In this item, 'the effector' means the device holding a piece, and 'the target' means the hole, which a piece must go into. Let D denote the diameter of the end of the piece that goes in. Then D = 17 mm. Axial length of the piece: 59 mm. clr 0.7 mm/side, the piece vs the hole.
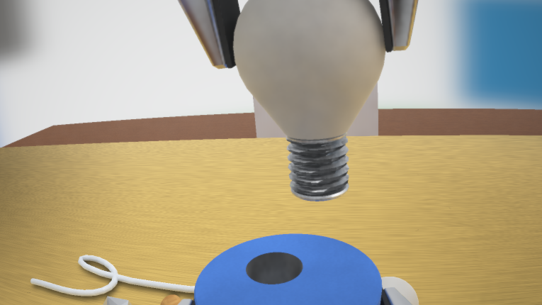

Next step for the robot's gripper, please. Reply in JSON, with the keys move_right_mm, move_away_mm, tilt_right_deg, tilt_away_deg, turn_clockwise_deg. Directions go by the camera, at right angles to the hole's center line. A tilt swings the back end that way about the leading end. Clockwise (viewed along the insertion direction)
{"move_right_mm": -14.6, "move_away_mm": 3.3, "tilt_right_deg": 1, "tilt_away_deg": 0, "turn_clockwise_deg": 0}
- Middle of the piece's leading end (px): [319, 189]
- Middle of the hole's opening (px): [274, 267]
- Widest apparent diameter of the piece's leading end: 54 px
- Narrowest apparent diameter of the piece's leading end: 21 px
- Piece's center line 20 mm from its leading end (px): [315, 119]
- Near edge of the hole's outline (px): [273, 284]
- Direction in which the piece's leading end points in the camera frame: [0.12, 0.95, 0.30]
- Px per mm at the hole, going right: 3.1
